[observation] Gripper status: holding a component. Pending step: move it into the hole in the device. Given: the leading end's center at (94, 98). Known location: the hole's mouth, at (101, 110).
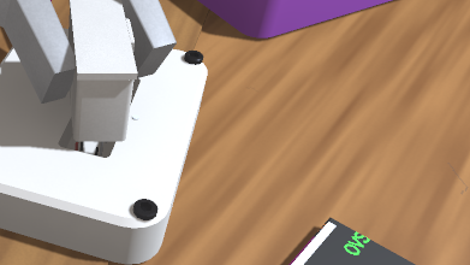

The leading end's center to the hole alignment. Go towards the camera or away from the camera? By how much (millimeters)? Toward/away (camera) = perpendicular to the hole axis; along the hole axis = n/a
Towards, 0.7 mm

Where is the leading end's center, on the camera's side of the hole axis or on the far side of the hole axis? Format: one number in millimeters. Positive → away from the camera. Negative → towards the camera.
0.7

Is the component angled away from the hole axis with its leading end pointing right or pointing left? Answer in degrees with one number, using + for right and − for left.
0

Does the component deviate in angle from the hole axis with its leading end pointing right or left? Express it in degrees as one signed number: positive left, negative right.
0

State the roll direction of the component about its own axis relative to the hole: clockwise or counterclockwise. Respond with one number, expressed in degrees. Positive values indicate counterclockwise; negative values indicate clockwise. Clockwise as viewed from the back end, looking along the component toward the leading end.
21

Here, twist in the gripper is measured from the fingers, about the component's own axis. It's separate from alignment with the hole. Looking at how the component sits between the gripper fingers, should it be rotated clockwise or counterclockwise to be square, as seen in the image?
Counterclockwise

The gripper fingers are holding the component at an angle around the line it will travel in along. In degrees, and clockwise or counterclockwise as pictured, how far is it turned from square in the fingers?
23 degrees, clockwise

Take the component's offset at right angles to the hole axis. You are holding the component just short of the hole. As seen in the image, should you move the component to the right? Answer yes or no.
Yes

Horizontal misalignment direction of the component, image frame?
left

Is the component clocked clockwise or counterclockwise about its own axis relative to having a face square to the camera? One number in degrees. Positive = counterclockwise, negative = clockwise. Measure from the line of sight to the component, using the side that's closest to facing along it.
8
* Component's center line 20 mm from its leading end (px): (99, 41)
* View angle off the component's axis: 52 degrees
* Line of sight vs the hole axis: 51 degrees
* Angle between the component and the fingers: 63 degrees
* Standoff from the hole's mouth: 3.7 mm
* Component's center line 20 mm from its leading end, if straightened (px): (99, 41)
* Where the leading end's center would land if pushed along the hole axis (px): (93, 108)
